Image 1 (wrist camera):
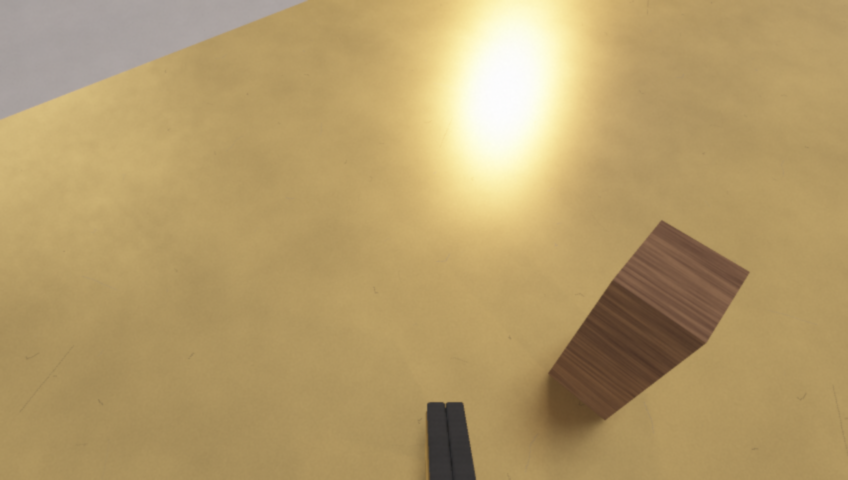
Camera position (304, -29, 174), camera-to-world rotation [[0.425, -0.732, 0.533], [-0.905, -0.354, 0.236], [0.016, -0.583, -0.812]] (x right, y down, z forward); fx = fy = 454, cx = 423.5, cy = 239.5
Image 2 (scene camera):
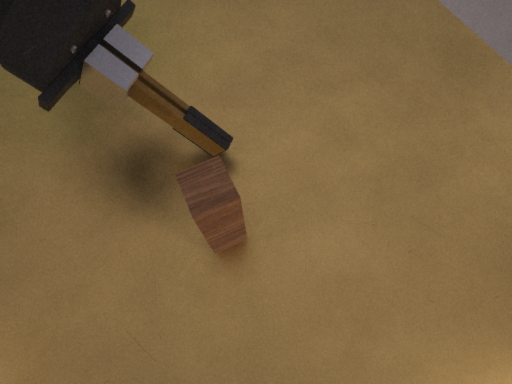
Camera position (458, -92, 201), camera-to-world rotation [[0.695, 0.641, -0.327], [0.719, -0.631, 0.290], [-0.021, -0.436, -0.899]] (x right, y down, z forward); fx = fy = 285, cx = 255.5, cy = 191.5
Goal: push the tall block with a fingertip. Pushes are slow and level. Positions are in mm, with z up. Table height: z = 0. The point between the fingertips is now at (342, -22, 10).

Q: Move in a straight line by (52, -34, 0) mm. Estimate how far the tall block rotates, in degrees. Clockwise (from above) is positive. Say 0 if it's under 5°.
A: 37

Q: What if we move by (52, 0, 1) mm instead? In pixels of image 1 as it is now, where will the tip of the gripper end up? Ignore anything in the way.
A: (496, 307)

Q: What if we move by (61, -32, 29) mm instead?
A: (606, 284)

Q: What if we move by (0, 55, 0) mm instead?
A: (308, 365)

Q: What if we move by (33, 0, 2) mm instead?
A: (480, 346)
